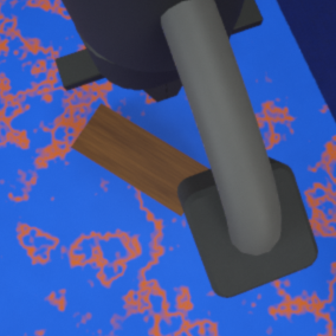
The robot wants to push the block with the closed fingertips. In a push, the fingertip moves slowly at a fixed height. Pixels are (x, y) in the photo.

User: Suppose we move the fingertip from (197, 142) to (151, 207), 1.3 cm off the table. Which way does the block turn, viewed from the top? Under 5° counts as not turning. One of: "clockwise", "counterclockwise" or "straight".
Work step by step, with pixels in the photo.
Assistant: In the photo, it goes mostly down.
The center of mass is at (141, 160).
The push's line passes right of the center of mass.
Pushing down, right of the center of mass, turns it clockwise.
Answer: clockwise
